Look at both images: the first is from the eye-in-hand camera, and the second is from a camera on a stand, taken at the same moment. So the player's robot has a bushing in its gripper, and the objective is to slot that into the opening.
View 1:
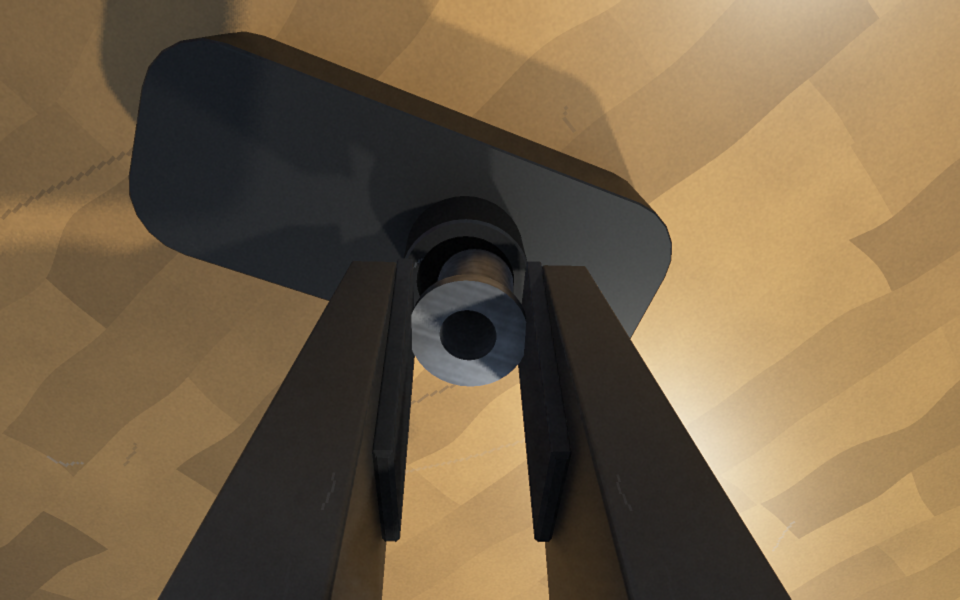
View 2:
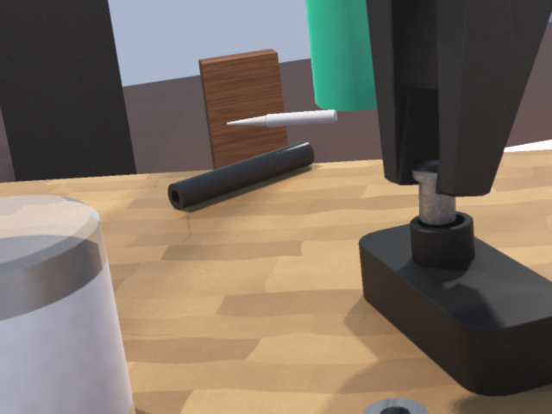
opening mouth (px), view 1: (465, 282)
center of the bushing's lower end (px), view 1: (475, 284)
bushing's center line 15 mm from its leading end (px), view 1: (468, 330)
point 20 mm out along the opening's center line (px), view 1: (467, 347)
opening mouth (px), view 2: (441, 220)
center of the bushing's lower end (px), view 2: (437, 217)
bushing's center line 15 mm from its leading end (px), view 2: (437, 173)
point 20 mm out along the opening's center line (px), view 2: (437, 159)
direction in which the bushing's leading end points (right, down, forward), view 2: [0.07, 0.92, 0.38]
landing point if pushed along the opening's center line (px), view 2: (437, 219)
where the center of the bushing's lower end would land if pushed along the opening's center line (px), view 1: (475, 282)
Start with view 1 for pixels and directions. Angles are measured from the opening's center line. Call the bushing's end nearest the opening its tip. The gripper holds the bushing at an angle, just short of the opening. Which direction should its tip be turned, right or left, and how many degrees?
Left, 5 degrees
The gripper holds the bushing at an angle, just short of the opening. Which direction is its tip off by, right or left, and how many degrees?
Right, 5 degrees
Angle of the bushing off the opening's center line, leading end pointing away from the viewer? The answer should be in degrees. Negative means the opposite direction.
+1
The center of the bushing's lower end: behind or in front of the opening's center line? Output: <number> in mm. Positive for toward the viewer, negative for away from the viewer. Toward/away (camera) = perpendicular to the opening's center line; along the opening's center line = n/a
-0.2
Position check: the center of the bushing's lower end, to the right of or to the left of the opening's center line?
right
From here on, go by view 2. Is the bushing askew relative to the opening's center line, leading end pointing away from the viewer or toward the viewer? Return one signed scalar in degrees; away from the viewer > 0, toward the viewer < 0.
+4
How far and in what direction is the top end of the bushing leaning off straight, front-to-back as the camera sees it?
4° toward the camera
